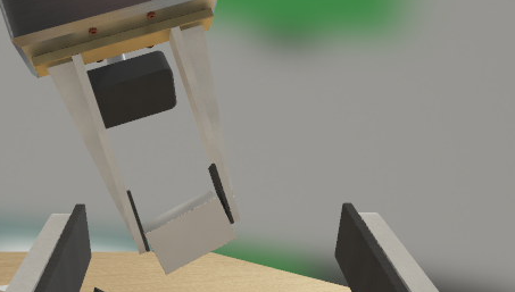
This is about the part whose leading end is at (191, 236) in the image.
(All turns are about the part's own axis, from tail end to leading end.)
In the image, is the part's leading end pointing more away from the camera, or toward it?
Toward
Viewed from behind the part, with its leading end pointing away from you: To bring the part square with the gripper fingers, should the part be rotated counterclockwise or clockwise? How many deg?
10 degrees counterclockwise
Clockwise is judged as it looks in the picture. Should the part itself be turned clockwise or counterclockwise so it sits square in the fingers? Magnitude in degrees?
10 degrees clockwise
